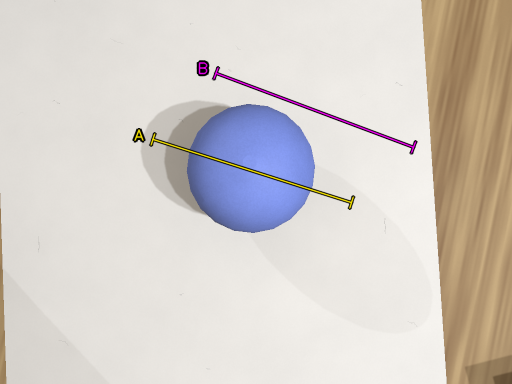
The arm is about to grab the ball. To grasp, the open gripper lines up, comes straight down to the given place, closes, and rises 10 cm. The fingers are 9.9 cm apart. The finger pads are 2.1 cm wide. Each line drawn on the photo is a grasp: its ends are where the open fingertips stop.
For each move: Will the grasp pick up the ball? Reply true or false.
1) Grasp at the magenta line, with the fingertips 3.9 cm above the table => false
